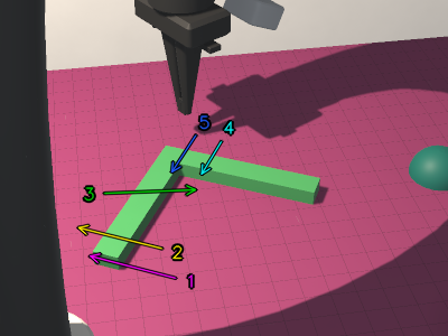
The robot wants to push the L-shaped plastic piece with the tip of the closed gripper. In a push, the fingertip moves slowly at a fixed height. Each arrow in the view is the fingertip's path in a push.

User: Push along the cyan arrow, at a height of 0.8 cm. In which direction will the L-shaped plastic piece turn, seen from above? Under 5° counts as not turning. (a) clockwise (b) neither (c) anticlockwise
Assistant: b

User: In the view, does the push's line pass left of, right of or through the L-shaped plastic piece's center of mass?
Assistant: Through it

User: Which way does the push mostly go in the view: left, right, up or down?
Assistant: down

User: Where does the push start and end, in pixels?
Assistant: From (221, 141) to (201, 173)
